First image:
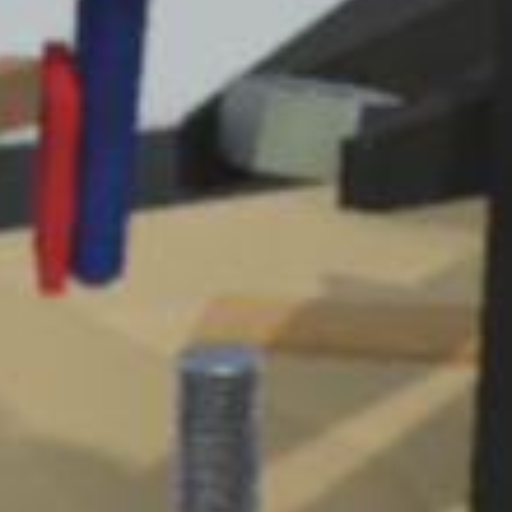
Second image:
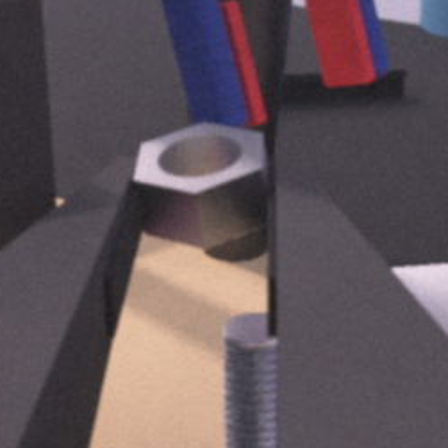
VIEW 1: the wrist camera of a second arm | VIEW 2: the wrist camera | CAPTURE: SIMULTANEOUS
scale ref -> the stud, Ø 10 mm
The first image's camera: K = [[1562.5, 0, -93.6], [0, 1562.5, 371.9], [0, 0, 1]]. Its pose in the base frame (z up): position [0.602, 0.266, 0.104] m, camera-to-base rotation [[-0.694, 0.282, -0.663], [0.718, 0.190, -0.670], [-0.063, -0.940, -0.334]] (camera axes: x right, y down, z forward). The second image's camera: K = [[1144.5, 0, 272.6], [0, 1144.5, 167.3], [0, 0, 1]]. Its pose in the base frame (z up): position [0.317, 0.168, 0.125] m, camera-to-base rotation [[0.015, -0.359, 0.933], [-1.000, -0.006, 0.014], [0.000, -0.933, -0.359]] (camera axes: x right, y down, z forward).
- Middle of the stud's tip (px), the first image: [217, 355]
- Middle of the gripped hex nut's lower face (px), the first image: [299, 167]
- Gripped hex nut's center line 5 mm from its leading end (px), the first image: [308, 121]
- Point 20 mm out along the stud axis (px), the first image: [218, 180]
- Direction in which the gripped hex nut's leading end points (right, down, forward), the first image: [-0.12, 0.95, 0.30]
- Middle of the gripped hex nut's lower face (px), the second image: [208, 212]
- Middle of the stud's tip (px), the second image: [256, 327]
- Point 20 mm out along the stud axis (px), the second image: [255, 197]
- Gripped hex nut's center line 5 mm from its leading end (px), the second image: [203, 179]
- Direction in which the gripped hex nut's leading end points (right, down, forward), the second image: [0.11, 0.87, 0.49]
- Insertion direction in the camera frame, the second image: [0.00, 0.93, 0.36]
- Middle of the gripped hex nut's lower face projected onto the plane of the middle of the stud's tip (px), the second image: [211, 350]
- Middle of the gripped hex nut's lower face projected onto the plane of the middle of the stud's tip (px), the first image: [295, 348]
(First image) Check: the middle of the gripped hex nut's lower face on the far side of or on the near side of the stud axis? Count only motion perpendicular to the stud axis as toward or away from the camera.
Far side
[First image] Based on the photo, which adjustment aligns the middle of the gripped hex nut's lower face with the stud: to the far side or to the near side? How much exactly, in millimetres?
Near side, 2.5 mm
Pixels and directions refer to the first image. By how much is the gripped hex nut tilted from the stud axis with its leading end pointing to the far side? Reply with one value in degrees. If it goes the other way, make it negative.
-4
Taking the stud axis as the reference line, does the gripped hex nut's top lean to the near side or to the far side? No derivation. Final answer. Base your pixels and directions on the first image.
Far side
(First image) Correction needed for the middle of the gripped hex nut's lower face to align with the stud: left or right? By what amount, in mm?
Left, 8.5 mm
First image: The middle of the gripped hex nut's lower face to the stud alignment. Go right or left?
Left
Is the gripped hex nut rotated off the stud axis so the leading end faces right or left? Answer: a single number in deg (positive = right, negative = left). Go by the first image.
-10
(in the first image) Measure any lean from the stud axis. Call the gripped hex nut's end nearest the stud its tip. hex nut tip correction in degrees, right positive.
10
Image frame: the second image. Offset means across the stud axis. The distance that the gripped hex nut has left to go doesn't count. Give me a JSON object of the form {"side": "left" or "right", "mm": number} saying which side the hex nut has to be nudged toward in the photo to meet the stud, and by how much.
{"side": "right", "mm": 6.3}
